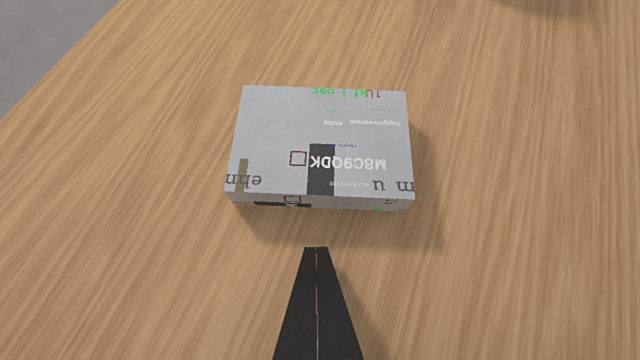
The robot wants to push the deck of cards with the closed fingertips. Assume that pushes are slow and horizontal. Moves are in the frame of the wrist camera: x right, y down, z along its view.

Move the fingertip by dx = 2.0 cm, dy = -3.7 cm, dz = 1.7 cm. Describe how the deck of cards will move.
It slides, and turns counterclockwise by about 20° (seen from above).
